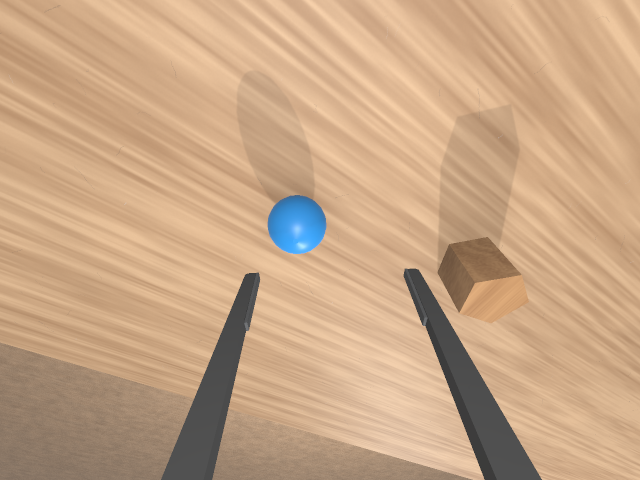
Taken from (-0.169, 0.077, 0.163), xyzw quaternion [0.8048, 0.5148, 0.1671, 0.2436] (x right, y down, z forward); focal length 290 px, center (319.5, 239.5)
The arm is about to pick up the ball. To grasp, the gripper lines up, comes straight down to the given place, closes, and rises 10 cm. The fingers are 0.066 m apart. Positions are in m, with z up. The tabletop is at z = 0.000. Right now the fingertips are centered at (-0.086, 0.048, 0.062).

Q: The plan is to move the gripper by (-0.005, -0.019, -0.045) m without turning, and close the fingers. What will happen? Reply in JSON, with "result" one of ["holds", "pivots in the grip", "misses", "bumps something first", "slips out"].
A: {"result": "holds"}

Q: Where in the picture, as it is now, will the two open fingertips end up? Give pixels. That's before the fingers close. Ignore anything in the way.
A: (239, 229) and (351, 226)

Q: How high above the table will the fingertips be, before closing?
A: 0.016 m

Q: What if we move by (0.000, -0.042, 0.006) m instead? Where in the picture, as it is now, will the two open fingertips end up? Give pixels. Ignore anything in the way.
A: (180, 313) and (320, 309)

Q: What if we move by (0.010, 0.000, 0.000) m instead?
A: (271, 290) and (409, 286)

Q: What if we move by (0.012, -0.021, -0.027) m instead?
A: (247, 271) and (362, 268)
